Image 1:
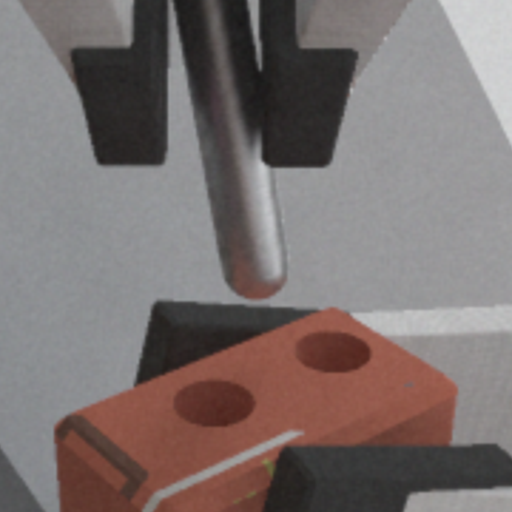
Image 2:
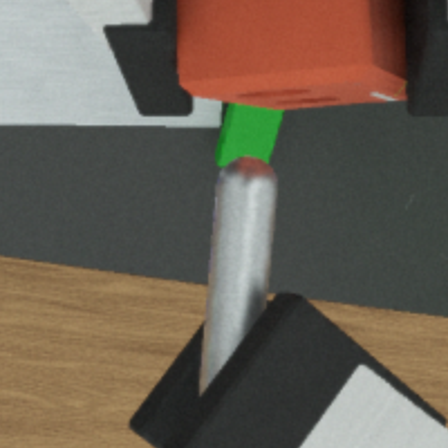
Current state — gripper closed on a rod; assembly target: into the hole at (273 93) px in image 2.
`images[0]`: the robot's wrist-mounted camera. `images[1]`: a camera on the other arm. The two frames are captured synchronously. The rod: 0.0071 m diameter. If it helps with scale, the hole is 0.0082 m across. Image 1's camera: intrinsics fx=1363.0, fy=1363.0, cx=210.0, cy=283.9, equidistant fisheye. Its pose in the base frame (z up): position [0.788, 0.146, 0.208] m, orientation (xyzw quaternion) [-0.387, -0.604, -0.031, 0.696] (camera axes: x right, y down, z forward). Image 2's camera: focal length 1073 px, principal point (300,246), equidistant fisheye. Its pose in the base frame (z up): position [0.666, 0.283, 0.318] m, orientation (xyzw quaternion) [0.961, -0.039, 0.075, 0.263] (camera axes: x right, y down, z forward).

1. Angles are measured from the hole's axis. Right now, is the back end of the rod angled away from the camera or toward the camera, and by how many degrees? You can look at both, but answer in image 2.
Away from the camera, 6.9 degrees
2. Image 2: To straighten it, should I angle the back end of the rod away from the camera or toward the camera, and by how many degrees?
Toward the camera, 6.9 degrees
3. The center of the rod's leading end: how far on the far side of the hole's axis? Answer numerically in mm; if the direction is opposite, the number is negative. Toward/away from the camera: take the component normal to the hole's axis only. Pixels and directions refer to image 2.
7.0
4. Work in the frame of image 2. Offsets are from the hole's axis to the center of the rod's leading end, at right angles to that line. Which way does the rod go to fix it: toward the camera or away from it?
Toward the camera, 7.0 mm.
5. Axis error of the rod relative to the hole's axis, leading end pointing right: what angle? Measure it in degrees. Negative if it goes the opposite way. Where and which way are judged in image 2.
9.6
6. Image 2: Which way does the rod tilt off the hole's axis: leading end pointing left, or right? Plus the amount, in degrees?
9.6 degrees right
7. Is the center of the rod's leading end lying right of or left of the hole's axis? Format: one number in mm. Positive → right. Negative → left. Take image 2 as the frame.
-3.1
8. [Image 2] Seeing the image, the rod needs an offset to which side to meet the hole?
The right
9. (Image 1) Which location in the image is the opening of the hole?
(332,351)
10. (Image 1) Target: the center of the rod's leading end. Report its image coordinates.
(261,296)
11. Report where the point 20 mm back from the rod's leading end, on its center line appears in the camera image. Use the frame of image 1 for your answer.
(229,110)
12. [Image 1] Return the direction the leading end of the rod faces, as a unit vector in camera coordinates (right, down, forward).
[0.17, 0.91, 0.39]
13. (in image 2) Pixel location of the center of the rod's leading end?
(250,156)
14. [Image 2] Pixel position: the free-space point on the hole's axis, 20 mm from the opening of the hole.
(286,277)
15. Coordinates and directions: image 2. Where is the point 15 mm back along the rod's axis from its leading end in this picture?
(238,284)
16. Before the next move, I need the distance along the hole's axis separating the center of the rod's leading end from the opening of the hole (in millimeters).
6.5
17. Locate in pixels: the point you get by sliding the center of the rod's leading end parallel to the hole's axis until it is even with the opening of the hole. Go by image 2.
(246,100)
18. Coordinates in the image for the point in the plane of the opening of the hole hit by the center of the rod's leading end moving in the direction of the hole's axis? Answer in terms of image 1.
(259,349)
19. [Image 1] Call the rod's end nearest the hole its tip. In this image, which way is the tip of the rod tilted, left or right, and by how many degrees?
Right, 10.3 degrees
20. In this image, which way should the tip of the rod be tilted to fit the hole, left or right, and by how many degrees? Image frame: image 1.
Left, 10.3 degrees
